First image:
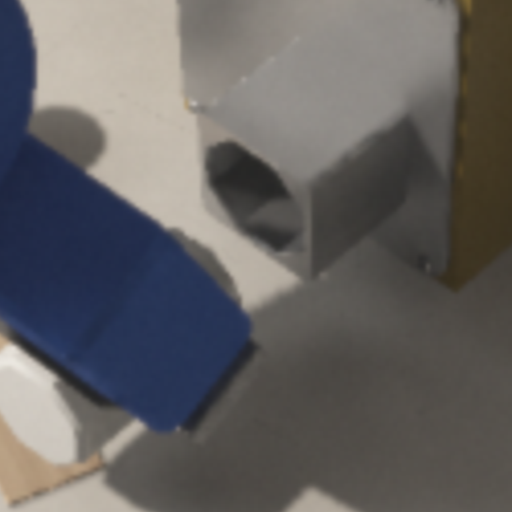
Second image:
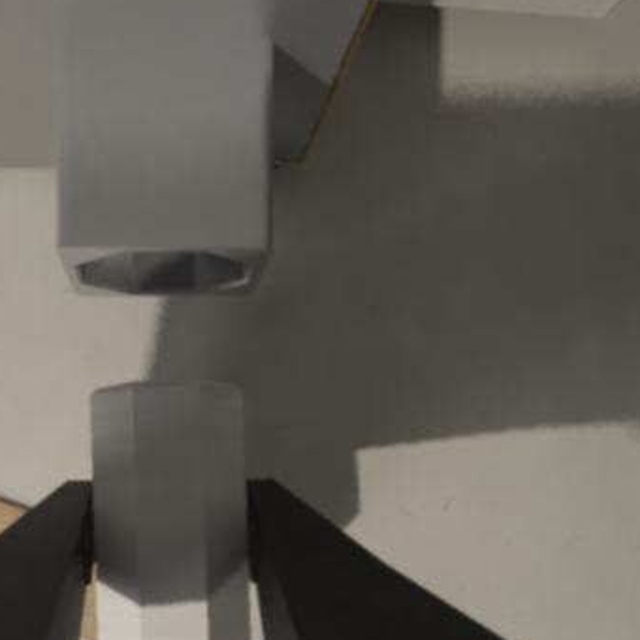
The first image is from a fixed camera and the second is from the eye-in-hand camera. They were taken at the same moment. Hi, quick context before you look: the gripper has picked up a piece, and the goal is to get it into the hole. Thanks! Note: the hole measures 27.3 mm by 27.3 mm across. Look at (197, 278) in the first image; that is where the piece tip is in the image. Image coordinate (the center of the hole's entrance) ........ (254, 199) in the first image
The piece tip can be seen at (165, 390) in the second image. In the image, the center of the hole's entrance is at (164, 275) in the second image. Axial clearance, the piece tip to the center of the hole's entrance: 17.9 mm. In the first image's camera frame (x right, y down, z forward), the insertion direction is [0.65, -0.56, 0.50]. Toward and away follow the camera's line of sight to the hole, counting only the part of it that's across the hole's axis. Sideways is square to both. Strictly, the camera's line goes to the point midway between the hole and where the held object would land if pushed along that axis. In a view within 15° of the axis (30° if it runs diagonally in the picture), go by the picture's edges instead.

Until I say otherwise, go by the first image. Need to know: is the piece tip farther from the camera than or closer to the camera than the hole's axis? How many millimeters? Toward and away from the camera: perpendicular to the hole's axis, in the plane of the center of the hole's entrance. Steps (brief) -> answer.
The first image: tip at (197, 278), hole at (254, 199)
The second image: tip at (165, 390), hole at (164, 275)
Let g be the gap along the axis, d the offset away from the first image's camera, and s the offset downward in the first image
s ≈ 5.5 mm
In the first image it looks 19.7 mm out along the axis: 0.89 g + 0.46 d = 19.7
In the second image it looks 0.2 mm across the axis (right is positive): -0.53 d + 0.85 s = 0.2
Solving: g = 17.8 mm, d = 8.4 mm
=> 8.4 mm farther

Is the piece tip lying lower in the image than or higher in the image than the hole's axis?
Lower

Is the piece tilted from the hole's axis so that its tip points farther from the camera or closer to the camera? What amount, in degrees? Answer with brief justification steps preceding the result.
If it were straight, the piece would be seen about 64° from end-on
It's seen about 61° from end-on
Its rear end leans 64 - 61 = 3° closer to the camera, so its tip points farther from the camera
=> 3° farther

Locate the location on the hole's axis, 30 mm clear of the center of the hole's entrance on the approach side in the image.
(153, 280)

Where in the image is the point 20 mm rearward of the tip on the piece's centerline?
(131, 333)

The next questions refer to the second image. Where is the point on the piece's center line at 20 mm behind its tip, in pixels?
(169, 502)

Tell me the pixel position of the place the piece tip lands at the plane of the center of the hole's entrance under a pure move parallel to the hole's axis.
(165, 289)

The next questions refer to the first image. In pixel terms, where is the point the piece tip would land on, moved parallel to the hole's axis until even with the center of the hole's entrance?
(256, 230)

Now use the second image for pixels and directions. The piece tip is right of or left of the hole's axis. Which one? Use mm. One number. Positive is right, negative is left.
0.2
